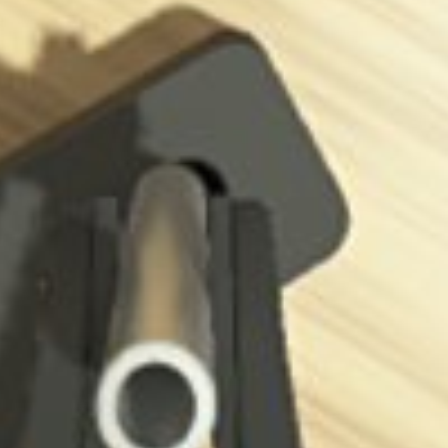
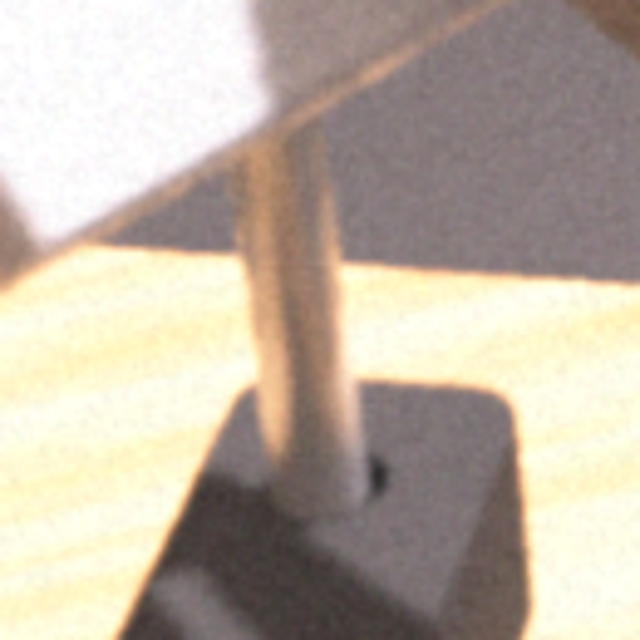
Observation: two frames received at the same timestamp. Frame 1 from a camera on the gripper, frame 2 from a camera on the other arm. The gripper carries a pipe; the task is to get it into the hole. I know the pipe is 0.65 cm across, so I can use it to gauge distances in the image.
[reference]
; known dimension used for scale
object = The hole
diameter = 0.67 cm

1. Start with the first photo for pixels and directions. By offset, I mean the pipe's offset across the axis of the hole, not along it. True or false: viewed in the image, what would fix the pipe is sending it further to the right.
True
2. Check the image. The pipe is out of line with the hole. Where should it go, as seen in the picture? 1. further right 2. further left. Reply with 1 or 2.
1
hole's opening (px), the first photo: (191, 198)
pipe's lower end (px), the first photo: (169, 201)
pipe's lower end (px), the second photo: (321, 490)
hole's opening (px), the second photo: (339, 477)
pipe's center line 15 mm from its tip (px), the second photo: (296, 307)
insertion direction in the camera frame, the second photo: [0.03, 0.76, 0.65]
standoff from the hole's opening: 0.2 mm
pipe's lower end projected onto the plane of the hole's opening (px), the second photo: (321, 492)
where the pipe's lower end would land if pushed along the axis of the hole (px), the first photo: (169, 201)
